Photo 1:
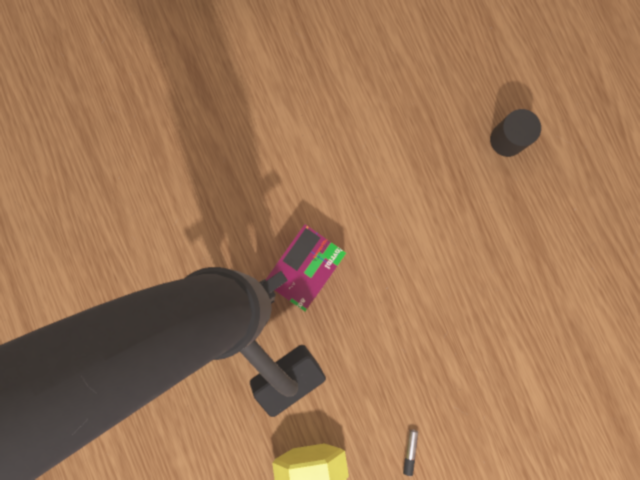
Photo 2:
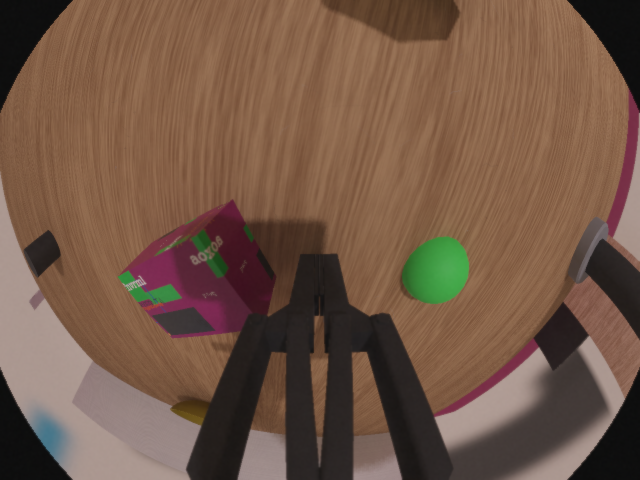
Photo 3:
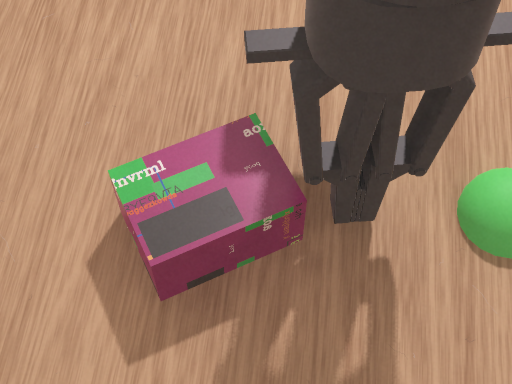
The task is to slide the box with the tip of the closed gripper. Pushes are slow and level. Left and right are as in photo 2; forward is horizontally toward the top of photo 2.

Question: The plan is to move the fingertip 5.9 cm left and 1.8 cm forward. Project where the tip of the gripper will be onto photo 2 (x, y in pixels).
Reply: (208, 235)

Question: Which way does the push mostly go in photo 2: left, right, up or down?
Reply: left

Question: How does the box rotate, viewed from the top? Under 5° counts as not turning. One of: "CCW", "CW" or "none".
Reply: CCW
